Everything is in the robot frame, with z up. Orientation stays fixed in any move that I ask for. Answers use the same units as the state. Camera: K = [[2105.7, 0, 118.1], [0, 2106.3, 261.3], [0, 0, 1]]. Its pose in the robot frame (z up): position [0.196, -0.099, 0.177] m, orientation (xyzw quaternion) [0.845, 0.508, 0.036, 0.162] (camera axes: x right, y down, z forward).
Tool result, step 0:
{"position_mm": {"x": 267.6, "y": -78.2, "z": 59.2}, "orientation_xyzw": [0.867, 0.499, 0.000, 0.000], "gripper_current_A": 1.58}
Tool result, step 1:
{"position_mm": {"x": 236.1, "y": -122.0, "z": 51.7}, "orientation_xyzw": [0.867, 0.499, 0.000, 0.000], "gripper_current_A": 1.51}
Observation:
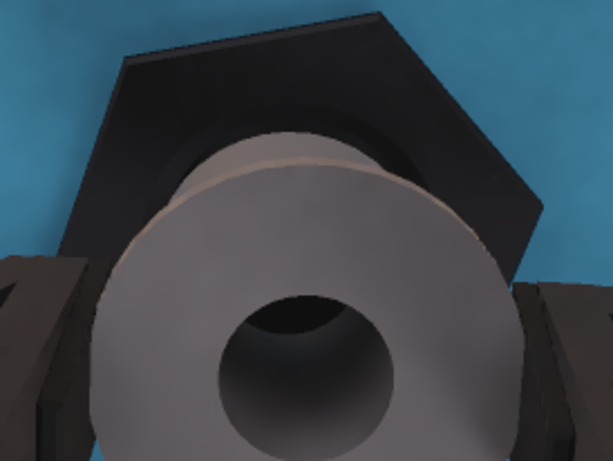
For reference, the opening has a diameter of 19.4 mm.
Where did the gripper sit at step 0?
{"x": 267.6, "y": -78.2, "z": 59.2}
